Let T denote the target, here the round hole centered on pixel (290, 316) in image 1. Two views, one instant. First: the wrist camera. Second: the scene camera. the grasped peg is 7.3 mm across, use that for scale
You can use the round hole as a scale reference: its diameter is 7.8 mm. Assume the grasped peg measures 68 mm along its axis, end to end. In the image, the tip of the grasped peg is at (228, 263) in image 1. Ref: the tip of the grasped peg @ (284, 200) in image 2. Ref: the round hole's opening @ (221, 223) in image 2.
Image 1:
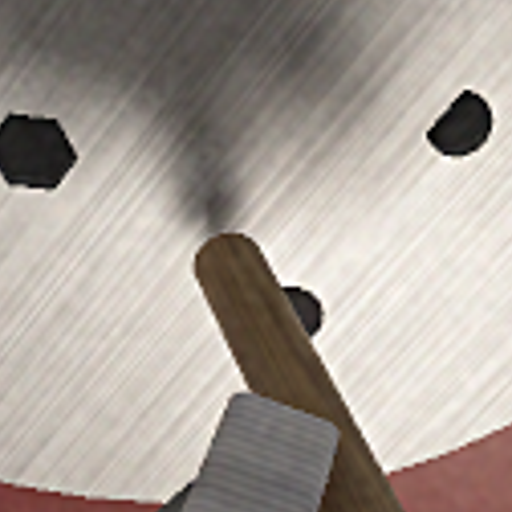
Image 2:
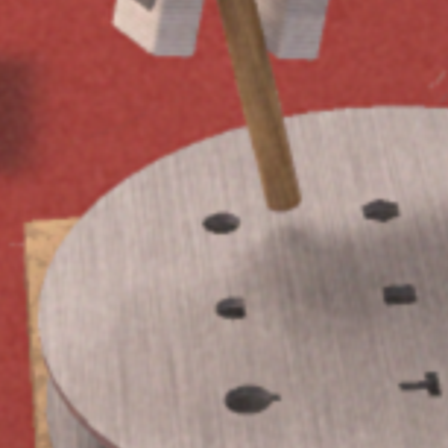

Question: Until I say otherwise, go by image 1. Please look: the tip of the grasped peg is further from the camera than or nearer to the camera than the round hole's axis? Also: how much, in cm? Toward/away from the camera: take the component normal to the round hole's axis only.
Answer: 1.2 cm nearer

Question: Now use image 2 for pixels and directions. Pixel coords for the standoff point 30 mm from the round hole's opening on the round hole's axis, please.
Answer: (215, 96)

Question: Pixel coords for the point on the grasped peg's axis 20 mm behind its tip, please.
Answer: (265, 121)

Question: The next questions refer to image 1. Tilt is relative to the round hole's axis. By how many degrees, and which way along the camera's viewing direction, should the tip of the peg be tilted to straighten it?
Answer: 4.7° away from the camera

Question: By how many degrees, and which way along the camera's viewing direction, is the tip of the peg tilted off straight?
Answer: 4.7° toward the camera

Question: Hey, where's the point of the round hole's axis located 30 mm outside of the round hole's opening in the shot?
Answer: (330, 475)

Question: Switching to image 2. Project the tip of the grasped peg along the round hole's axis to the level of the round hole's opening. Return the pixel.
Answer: (284, 229)

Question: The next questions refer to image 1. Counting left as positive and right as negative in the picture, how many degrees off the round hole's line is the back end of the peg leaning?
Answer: -8.8°

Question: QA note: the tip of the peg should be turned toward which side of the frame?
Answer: Right

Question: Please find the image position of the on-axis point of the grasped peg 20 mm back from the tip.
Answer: (285, 374)

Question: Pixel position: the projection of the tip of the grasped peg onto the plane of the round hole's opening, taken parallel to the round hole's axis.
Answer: (222, 232)

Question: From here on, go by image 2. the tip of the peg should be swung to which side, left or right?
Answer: left

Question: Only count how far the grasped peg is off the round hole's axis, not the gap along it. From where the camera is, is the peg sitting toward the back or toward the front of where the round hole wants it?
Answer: front

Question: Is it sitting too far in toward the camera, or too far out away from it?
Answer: Too far in toward the camera
